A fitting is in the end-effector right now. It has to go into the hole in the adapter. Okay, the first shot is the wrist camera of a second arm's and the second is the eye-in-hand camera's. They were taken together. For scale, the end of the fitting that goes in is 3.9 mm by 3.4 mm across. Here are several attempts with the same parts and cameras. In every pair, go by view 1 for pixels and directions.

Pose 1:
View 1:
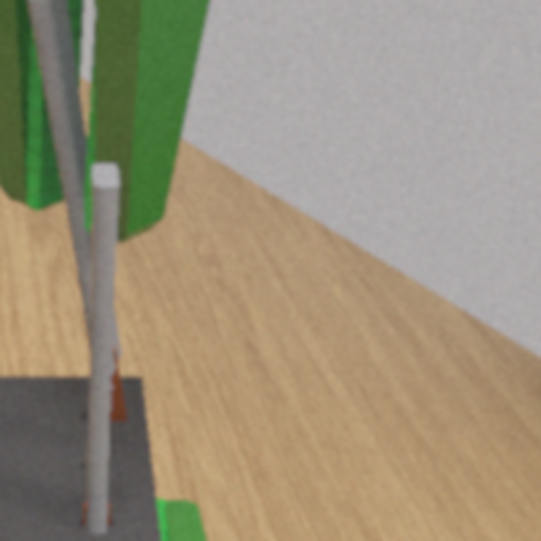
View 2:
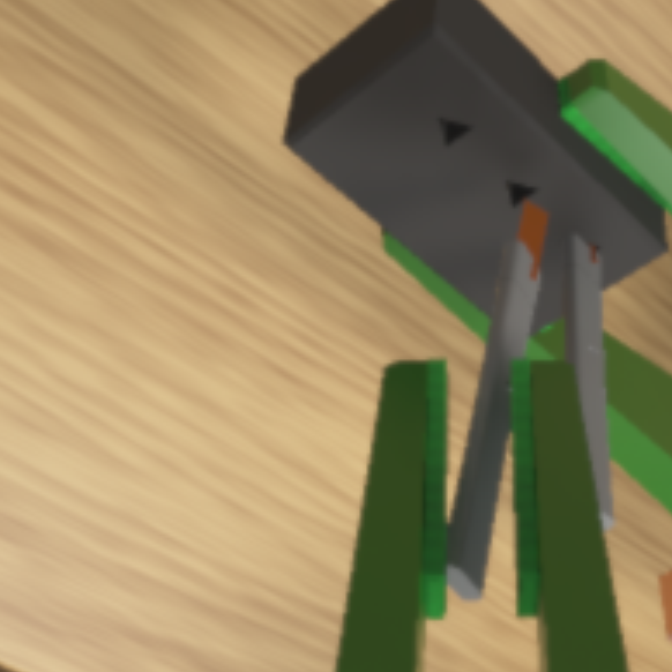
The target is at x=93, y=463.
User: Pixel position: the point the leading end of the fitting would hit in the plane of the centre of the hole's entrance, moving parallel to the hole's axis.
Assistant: x=115, y=459

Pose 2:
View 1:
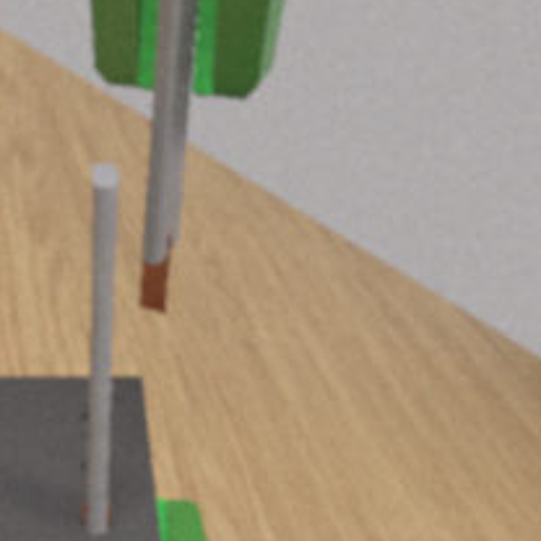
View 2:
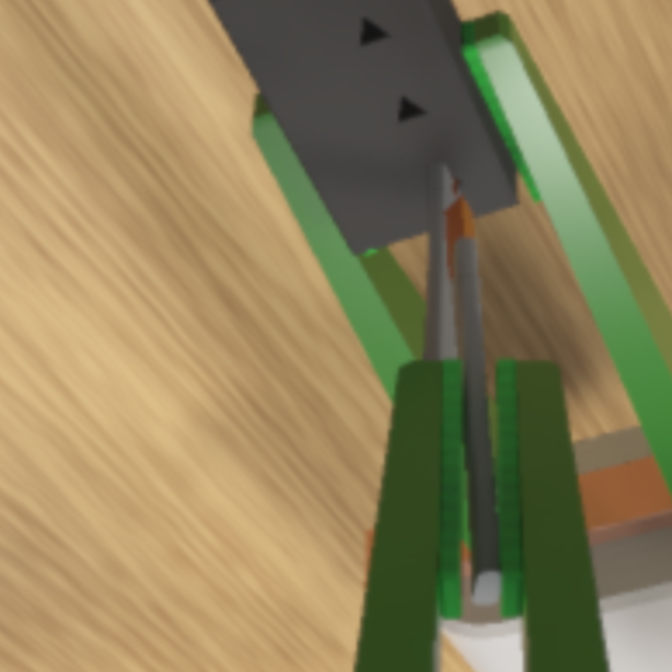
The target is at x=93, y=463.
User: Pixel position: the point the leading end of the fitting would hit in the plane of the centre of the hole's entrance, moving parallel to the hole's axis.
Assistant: x=145, y=465

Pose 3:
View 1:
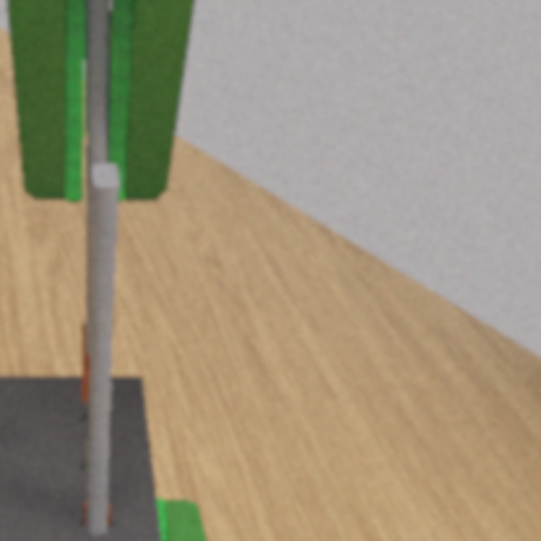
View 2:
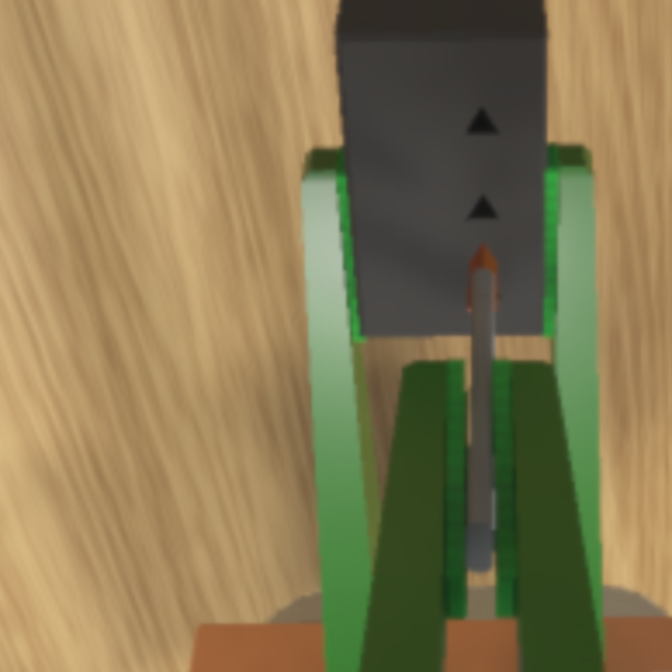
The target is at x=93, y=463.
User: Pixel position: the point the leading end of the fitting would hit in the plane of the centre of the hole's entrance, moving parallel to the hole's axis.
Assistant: x=93, y=463

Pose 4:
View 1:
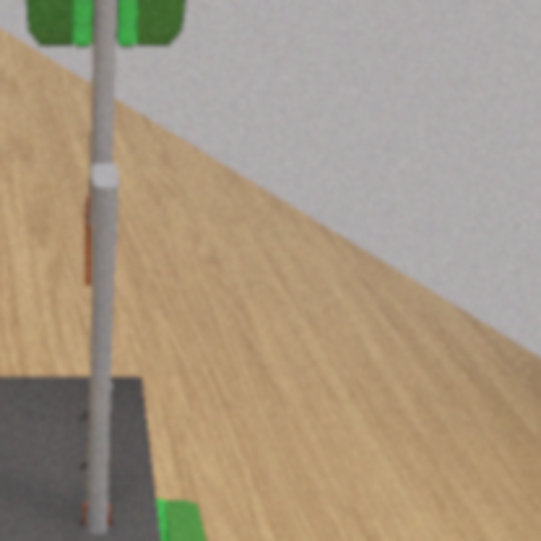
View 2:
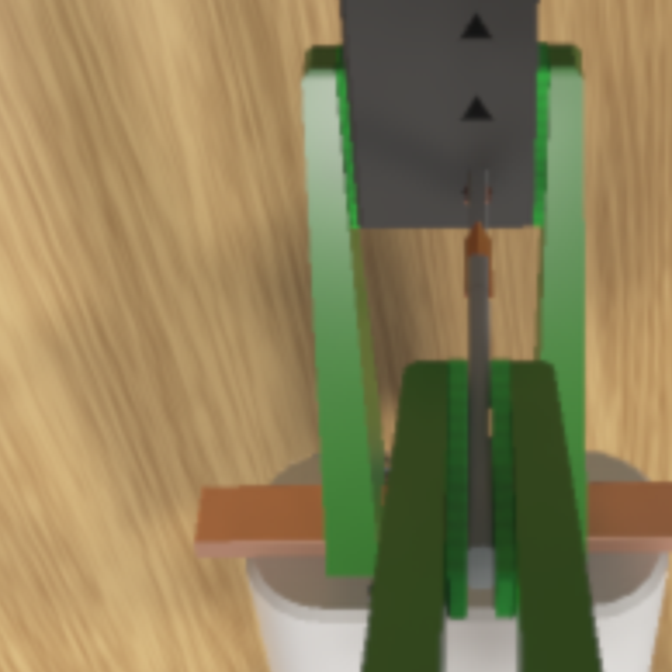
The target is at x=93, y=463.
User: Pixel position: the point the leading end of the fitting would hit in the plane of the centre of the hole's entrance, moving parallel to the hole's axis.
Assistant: x=93, y=463

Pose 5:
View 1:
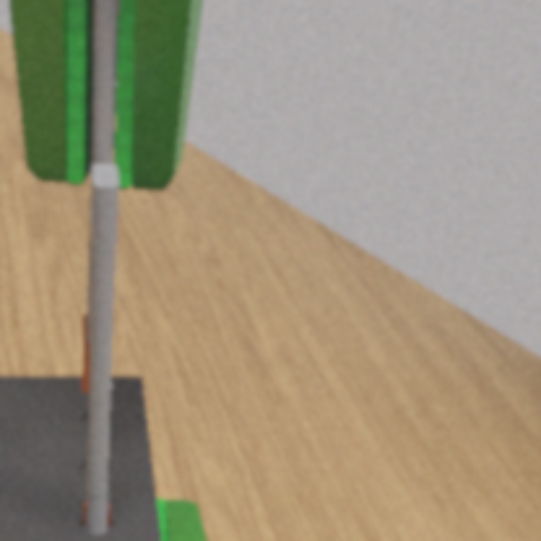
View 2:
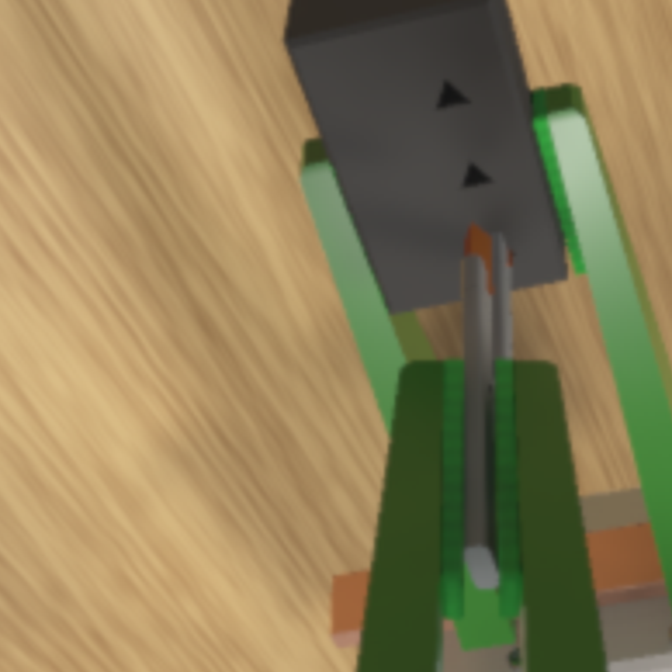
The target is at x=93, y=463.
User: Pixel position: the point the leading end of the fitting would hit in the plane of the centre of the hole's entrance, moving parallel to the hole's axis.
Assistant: x=93, y=462
